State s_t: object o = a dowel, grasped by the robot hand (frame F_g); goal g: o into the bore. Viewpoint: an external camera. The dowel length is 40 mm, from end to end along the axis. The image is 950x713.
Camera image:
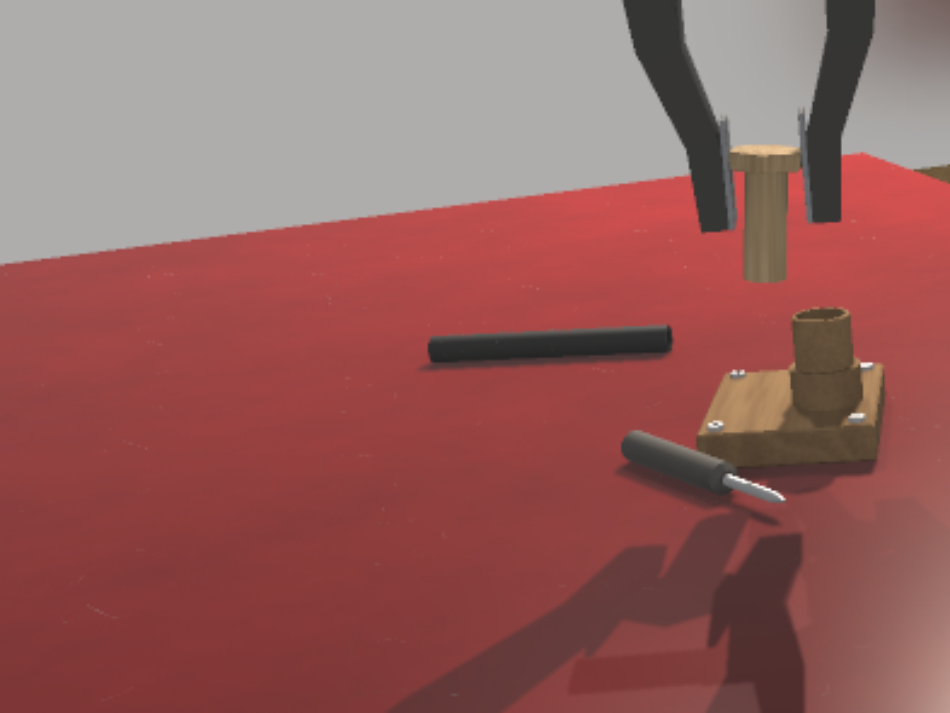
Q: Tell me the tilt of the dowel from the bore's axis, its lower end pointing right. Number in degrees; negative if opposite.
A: -6
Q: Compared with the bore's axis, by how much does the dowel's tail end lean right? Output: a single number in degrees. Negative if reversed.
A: 6
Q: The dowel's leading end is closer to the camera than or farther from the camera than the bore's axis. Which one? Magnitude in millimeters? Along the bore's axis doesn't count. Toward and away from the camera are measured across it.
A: Can't tell exactly from this view: probably between 20 mm closer and 6 mm closer. A closer look or another angle would help.
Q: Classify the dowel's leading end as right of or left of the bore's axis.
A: left
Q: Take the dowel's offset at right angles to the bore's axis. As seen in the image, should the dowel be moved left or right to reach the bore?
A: Right
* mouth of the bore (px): (820, 314)
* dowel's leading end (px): (765, 278)
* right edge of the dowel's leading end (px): (786, 278)
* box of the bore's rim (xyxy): [795, 308, 845, 320]
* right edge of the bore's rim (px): (845, 312)
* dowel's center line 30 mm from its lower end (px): (766, 181)
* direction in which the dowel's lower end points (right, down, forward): [-0.02, 0.98, 0.21]
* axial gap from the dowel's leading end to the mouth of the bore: 15 mm
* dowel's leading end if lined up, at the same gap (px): (816, 268)
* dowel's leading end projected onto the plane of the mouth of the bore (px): (769, 325)
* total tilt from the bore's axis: 6 degrees
